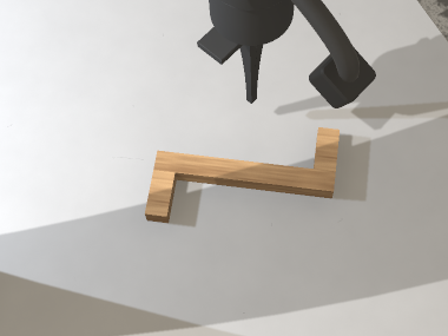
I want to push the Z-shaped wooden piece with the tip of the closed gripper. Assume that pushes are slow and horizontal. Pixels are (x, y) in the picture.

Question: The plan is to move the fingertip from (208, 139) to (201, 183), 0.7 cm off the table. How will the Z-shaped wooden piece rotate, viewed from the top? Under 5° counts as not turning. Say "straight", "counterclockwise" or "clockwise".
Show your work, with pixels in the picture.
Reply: In the picture, it goes mostly down.
The center of mass is at (244, 174).
The push's line passes left of the center of mass.
Pushing down, left of the center of mass, turns it counterclockwise.
Answer: counterclockwise
